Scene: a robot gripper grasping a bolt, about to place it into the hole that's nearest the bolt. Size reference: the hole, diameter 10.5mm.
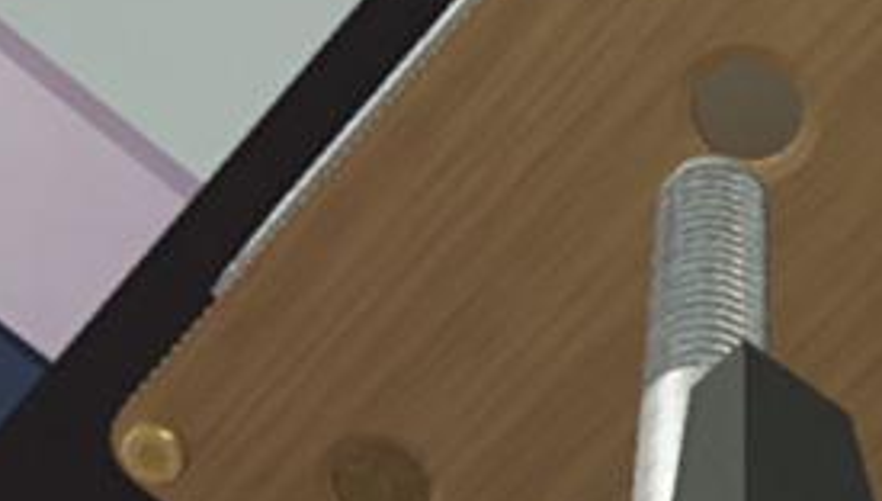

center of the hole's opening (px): [746, 115]
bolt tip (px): [714, 202]
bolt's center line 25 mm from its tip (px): [706, 370]
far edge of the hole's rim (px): [729, 163]
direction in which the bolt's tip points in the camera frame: [0.00, -0.58, 0.81]
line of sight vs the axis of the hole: 23°
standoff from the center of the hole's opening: 12.2 mm
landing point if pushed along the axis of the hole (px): [733, 149]

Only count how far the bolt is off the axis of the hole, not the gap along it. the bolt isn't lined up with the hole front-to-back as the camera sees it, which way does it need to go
forward, toward the camera

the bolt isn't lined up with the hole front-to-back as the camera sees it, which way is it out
back, away from the camera

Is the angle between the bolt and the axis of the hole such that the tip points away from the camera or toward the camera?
toward

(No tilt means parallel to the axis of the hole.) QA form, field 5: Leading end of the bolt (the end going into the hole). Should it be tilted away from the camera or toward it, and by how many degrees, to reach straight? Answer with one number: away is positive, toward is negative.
5°
